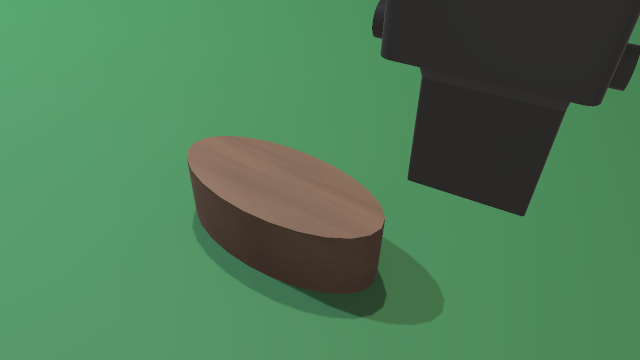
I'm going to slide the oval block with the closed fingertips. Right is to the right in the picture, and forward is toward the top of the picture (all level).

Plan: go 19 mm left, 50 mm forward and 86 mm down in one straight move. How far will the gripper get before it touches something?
About 63 mm
